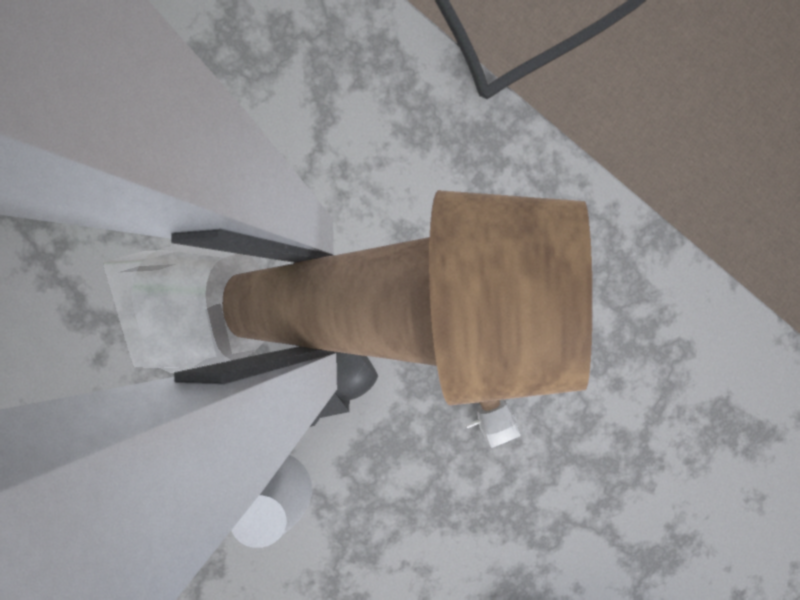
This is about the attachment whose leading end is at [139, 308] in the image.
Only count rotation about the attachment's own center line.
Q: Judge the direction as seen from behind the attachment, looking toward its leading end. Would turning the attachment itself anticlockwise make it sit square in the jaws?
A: no
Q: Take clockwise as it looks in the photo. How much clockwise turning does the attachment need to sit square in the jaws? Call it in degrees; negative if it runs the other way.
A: 17
